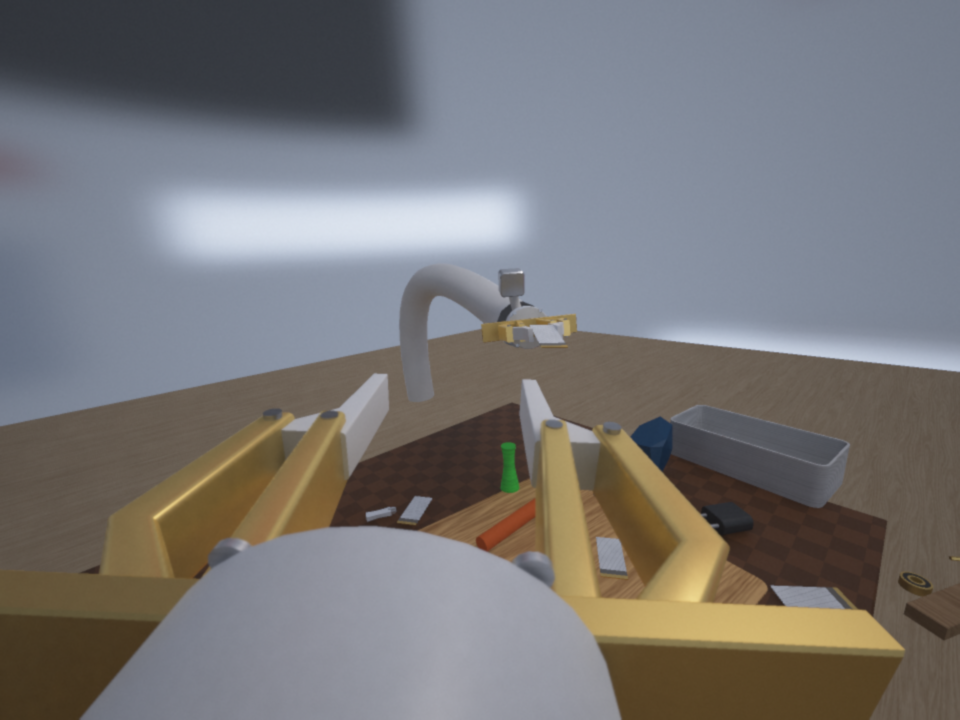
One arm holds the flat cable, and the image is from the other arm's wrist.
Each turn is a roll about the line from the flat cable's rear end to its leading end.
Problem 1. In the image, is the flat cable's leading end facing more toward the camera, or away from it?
toward

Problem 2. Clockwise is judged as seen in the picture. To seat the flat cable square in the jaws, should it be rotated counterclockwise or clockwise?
counterclockwise
